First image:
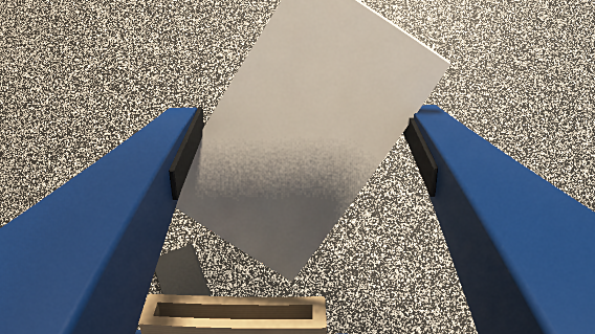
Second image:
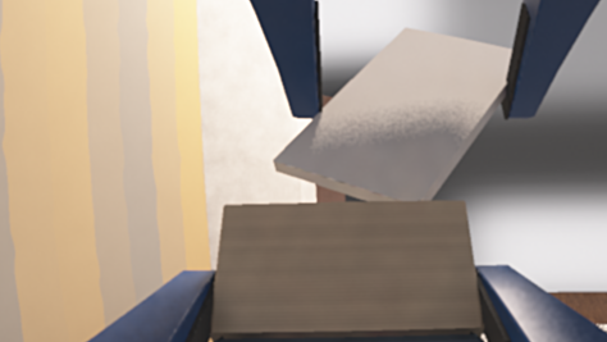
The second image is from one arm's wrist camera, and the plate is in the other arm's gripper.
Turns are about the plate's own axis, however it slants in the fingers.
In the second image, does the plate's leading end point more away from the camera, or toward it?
Toward
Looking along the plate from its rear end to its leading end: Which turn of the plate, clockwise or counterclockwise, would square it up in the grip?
Counterclockwise
